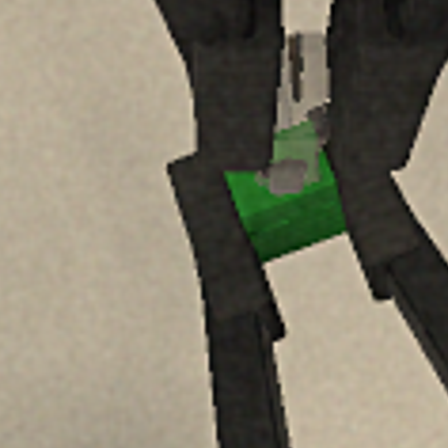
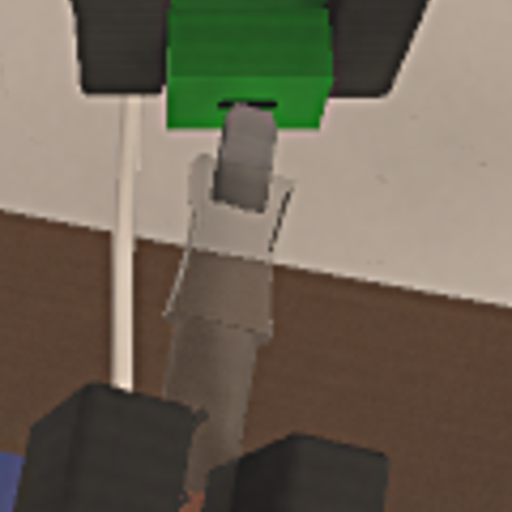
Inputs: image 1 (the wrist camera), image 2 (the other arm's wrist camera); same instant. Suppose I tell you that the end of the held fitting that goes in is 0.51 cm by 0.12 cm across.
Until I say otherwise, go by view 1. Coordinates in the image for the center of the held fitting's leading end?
(285, 191)
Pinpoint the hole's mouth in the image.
(276, 168)
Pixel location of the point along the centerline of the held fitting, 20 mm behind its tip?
(293, 130)
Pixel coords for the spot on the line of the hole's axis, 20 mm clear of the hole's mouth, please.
(256, 113)
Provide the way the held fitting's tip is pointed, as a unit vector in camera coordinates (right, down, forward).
[0.00, 0.39, 0.92]
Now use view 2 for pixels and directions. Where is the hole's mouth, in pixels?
(247, 105)
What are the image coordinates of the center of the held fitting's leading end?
(253, 109)
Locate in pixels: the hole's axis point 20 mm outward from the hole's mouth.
(255, 306)
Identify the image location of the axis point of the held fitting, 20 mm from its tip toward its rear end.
(218, 319)
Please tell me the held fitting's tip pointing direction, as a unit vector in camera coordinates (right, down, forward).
[0.18, -0.87, 0.45]
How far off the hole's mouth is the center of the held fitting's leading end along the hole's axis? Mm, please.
3.2 mm
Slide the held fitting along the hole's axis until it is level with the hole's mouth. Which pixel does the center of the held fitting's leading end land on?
(251, 78)
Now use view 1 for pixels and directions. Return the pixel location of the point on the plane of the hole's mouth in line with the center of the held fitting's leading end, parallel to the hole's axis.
(288, 199)
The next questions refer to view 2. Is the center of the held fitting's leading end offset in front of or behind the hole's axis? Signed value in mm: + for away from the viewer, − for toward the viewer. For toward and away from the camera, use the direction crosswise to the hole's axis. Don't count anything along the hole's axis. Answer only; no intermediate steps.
-5.3
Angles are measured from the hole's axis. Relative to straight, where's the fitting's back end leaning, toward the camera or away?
It's leaning toward the camera.
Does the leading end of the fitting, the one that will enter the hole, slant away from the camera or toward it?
away
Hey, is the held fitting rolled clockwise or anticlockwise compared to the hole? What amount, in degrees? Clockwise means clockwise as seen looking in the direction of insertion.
Can't tell exactly from this view: probably between 28 degrees clockwise and 0 degrees. A closer look or another angle would help.
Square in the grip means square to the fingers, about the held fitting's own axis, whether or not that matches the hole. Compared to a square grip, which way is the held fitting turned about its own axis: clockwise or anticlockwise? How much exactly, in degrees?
Can't tell exactly from this view: probably between 20 degrees clockwise and 9 degrees anticlockwise. I'd look again from closer, or from another side.
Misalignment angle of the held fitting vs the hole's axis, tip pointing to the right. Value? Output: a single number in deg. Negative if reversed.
10
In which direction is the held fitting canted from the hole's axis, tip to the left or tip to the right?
right
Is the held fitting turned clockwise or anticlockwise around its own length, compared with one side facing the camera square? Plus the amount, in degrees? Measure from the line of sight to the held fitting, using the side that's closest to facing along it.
Can't tell exactly from this view: probably between 43 degrees clockwise and 8 degrees clockwise. I'd look again from closer, or from another side.
